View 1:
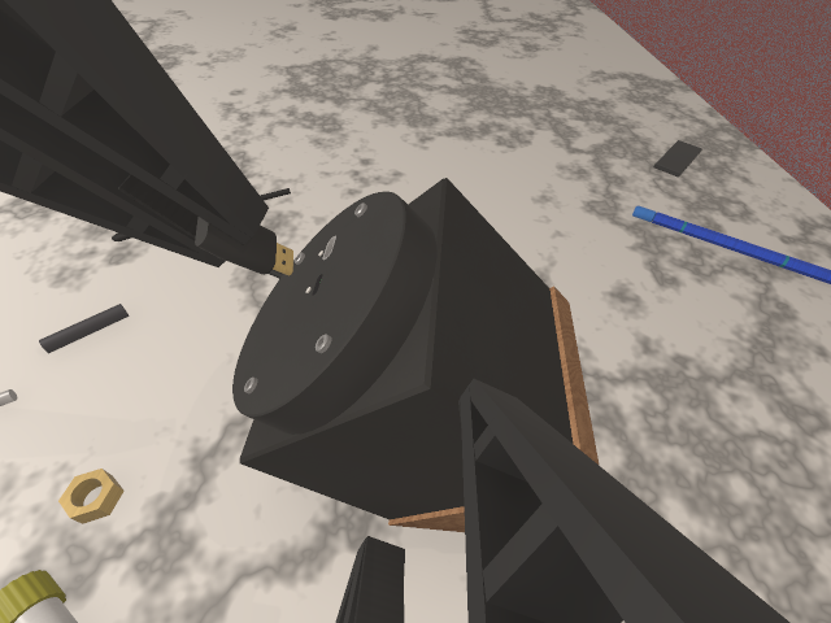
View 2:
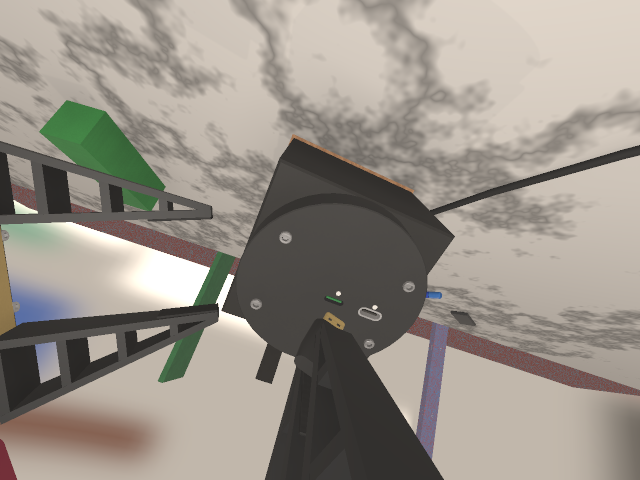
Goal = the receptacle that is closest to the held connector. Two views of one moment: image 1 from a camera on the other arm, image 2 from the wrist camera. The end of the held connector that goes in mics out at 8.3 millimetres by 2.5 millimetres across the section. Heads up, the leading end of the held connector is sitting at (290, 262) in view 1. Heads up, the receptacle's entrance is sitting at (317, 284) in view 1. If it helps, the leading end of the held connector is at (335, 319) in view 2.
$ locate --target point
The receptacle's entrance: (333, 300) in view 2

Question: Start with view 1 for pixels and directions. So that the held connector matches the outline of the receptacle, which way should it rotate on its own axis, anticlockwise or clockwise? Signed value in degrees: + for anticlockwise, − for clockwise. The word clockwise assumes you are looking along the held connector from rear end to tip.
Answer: 3
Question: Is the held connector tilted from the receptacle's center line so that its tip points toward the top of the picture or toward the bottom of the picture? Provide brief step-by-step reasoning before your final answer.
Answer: Tip at (290, 262)
20 mm back along its center line: (224, 234)
If it were straight, that would be at (226, 217)
The difference has a component of 14.6 px toward the bottom of the picture
At about 3.96 px/mm, that's 14.6 / 3.96 = 3.7 mm
Its rear end leans asin(3.7 / 20) = 11° that way, so its tip points toward the top of the picture
So: up
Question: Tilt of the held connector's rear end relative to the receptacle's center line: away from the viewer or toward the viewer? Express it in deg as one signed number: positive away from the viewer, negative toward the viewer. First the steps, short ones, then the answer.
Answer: If it were straight, the held connector would be seen about 75° from end-on
It's seen about 59° from end-on
Its rear end leans 75 - 59 = 16° toward the viewer, so its tip points away from the viewer
So: -16
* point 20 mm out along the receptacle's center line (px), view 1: (258, 243)
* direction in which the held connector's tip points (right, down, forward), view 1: [0.60, 0.26, 0.76]
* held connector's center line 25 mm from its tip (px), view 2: (311, 367)
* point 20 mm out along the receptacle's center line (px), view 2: (336, 336)
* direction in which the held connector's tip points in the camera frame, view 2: [0.34, -0.34, 0.88]
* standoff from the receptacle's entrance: 10.0 mm
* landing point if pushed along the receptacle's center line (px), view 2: (334, 302)
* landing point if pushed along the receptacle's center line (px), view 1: (319, 282)
